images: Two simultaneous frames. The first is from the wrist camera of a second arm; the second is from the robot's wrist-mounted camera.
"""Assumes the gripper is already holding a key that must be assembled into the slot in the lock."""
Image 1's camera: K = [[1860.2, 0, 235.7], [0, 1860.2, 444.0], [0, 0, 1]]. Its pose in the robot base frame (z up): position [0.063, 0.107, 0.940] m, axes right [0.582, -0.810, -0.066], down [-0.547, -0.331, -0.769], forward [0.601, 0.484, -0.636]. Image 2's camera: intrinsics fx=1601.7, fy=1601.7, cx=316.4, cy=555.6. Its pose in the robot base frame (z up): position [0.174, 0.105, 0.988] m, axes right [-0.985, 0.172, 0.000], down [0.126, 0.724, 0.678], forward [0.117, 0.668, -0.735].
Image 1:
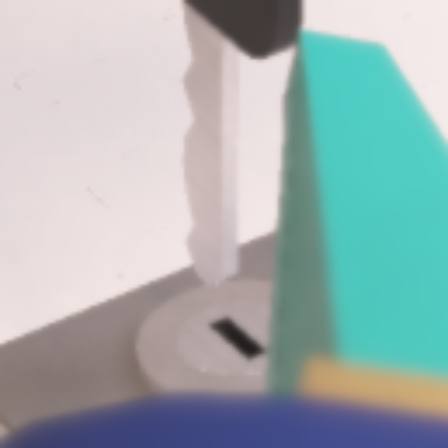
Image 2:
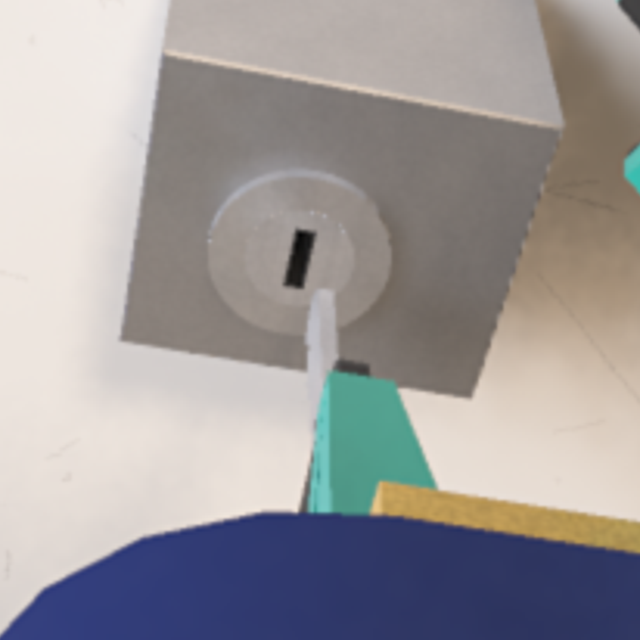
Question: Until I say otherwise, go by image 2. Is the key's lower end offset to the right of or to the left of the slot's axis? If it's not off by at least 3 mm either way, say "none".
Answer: none
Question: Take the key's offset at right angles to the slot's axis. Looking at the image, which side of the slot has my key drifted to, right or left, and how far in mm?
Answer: Right, 2.4 mm
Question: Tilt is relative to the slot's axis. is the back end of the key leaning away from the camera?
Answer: no
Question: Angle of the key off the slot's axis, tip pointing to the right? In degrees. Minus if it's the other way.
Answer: -1
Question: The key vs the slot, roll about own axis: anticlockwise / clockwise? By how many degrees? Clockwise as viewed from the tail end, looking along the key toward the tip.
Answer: 0 degrees
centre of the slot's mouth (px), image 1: (237, 338)
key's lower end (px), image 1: (210, 277)
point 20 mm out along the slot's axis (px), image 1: (225, 185)
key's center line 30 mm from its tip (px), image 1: (209, 42)
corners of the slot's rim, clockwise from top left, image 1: (207, 325), (227, 316), (268, 352), (248, 361)
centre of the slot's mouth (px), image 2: (299, 259)
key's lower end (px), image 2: (318, 307)
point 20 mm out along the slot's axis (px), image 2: (298, 352)
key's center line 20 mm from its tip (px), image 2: (322, 388)
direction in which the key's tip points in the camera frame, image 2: [-0.02, -0.58, 0.82]
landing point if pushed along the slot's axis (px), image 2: (318, 266)
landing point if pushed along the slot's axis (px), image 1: (216, 344)
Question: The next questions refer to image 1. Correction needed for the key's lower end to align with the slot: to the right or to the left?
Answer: right
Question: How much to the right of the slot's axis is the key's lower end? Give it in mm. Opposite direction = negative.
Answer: -2.5
